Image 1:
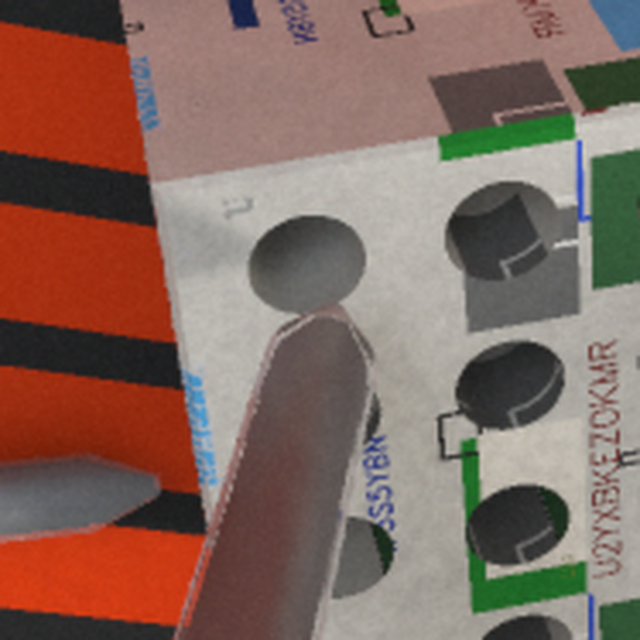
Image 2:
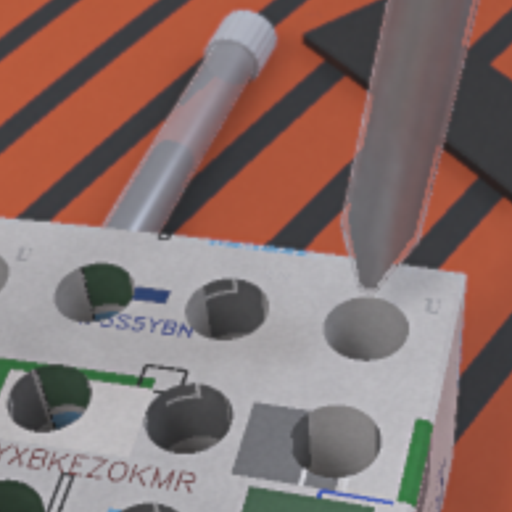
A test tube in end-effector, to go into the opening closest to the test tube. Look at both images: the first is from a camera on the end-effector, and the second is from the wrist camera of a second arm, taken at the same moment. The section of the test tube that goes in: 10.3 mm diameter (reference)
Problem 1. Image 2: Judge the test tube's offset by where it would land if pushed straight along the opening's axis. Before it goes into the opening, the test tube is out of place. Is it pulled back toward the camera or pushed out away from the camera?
Pulled back
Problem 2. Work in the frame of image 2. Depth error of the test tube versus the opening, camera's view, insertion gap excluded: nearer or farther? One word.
nearer
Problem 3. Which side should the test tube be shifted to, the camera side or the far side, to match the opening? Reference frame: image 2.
The far side, 1 mm.
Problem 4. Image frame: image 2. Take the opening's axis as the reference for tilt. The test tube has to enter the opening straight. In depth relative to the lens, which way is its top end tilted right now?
Away from the lens
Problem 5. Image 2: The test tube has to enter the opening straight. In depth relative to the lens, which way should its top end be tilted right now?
Toward the lens
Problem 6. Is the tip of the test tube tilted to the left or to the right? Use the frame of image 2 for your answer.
The tip is tilted to the left.
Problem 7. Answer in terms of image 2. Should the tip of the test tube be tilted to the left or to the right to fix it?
The tip should be tilted to the right.
